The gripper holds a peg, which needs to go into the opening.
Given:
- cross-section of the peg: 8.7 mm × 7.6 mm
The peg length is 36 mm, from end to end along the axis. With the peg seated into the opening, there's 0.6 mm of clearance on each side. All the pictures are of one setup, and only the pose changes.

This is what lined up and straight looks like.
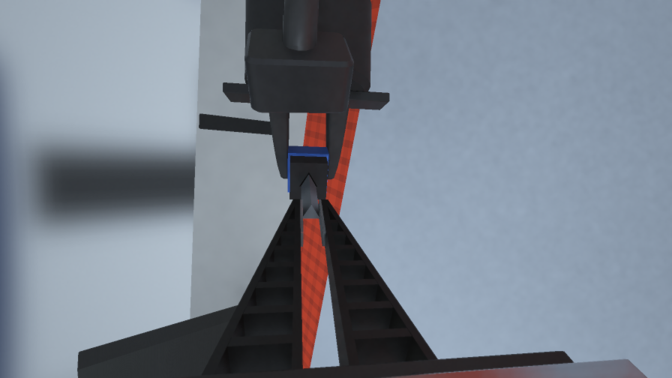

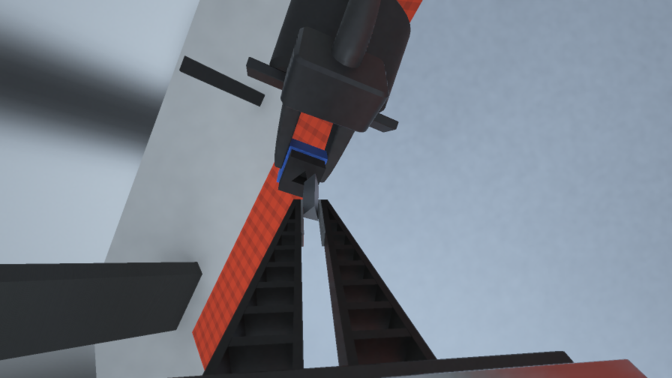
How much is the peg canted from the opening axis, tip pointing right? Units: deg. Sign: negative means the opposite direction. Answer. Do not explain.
2
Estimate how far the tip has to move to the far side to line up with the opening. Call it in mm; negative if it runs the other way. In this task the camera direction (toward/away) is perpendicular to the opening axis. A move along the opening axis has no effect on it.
2
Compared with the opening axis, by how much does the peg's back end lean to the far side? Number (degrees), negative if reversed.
-1
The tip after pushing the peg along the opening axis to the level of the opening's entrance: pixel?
x=312, y=176

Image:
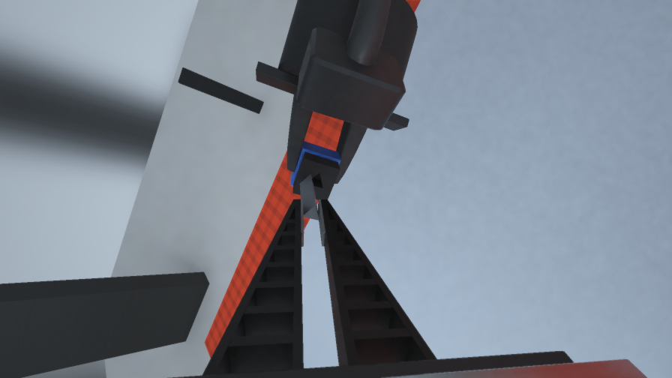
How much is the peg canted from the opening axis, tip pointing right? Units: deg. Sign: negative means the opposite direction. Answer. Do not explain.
-2
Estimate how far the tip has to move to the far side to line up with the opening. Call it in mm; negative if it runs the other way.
2
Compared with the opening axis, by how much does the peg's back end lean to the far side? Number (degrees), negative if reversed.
-1
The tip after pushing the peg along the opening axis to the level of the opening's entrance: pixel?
x=308, y=179

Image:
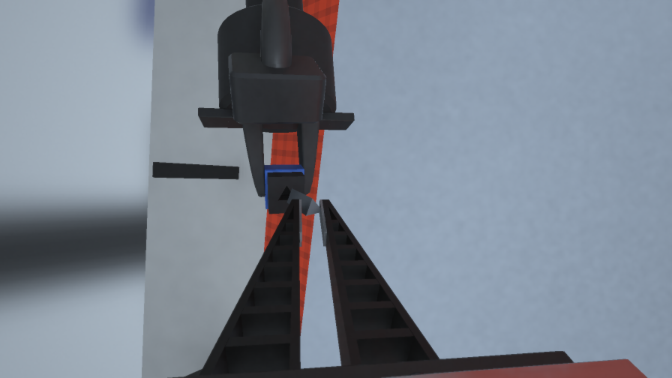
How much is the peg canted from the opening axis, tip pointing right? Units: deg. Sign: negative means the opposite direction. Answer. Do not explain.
-11
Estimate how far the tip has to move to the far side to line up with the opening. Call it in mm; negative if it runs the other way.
1
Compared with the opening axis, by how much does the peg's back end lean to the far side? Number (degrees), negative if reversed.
-6
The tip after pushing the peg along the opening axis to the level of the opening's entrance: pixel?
x=291, y=192

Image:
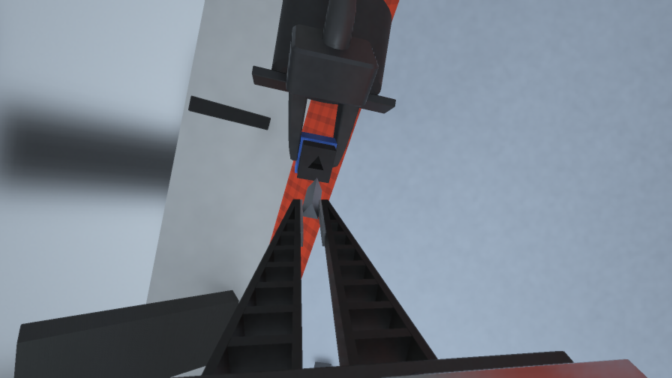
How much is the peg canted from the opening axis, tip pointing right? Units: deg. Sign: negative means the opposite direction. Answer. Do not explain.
7
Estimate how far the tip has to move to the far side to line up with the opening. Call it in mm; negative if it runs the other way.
-3
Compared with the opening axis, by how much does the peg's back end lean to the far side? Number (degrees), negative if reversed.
-5
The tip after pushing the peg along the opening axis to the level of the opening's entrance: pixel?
x=313, y=169

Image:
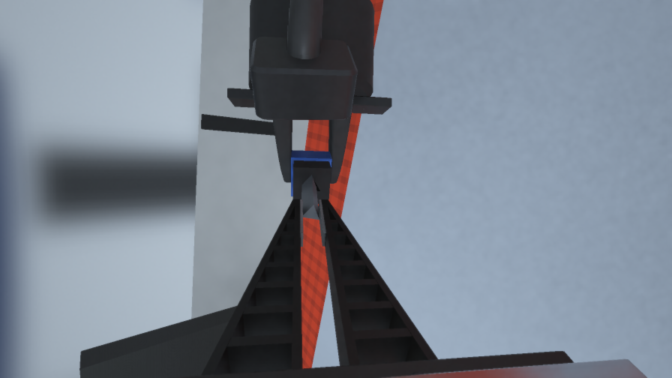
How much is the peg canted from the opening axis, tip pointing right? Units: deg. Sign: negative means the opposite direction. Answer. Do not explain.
1
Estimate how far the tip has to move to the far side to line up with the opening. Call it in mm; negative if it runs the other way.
3
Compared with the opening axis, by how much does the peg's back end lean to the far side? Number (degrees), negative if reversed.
0
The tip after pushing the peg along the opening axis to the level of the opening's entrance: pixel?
x=309, y=181
